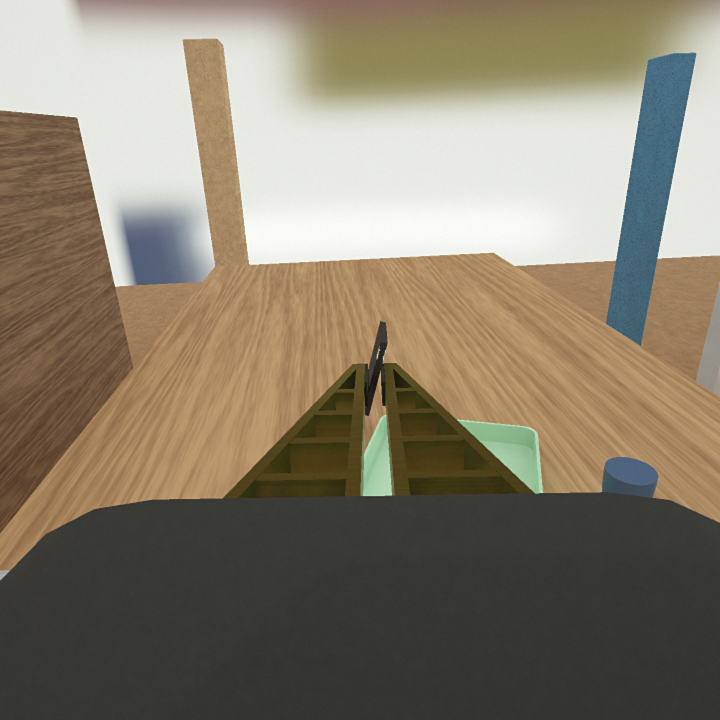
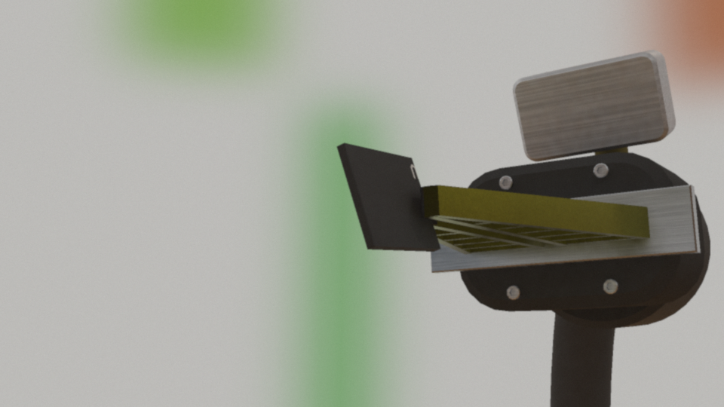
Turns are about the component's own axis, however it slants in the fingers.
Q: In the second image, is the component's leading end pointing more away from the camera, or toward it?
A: Toward
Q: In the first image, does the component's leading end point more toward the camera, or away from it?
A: Away
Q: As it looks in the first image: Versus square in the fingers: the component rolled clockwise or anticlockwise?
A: Clockwise
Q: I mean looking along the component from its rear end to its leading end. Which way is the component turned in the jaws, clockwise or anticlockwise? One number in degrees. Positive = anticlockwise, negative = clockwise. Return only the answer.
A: -15
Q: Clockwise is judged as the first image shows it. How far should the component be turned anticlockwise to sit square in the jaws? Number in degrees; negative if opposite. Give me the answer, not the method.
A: +15
